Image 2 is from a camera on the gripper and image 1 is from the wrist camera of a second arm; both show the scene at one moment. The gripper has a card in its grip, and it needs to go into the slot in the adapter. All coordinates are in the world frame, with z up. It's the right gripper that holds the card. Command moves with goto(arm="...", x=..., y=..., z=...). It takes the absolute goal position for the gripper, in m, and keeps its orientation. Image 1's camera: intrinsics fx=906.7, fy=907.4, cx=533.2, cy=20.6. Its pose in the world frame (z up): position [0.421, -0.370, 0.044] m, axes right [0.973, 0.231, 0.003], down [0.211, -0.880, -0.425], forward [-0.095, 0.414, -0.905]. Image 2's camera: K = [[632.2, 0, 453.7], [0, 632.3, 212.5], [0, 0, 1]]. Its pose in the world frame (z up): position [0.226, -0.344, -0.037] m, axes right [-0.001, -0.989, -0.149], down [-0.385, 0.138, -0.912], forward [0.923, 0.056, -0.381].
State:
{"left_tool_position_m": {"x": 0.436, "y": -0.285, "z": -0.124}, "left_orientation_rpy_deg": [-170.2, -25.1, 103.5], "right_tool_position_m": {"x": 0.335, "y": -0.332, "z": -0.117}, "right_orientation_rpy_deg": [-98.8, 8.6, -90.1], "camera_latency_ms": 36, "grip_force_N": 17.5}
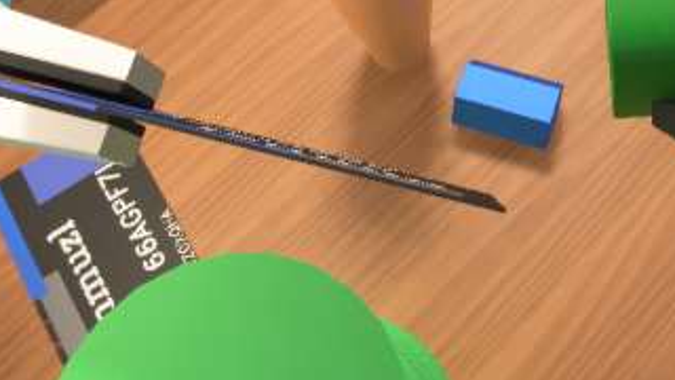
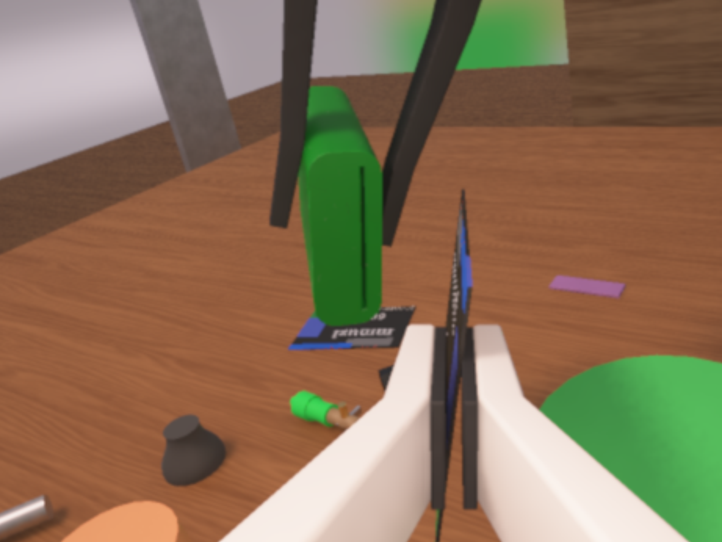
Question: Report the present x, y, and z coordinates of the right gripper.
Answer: {"x": 0.335, "y": -0.332, "z": -0.117}
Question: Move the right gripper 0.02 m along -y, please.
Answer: goto(arm="right", x=0.335, y=-0.352, z=-0.117)
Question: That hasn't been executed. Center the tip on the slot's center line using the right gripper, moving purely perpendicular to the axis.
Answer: goto(arm="right", x=0.328, y=-0.308, z=-0.112)
